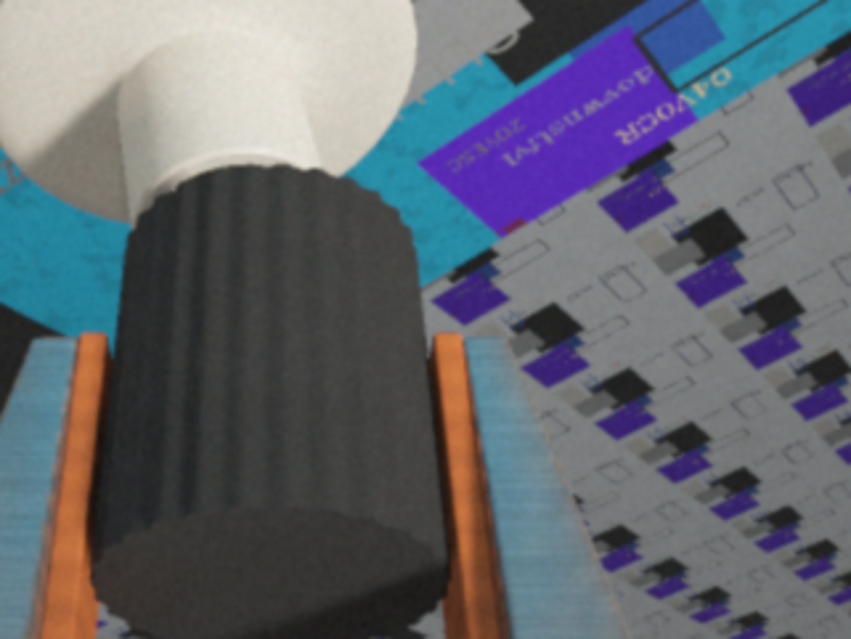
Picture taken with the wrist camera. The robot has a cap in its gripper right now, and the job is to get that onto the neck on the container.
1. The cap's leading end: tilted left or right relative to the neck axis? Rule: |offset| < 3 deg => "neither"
right

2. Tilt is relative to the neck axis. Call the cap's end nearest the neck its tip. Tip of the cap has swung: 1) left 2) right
2

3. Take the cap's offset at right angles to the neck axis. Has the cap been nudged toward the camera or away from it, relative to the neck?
Toward it
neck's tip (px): (232, 222)
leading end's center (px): (270, 262)
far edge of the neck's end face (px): (245, 280)
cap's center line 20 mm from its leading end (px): (270, 456)
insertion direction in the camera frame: [-0.17, -0.73, 0.66]
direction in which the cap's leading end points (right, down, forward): [0.00, -0.75, 0.66]
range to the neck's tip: 11.4 cm
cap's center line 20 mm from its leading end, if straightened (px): (312, 450)
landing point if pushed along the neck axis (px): (255, 194)
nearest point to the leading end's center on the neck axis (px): (246, 290)
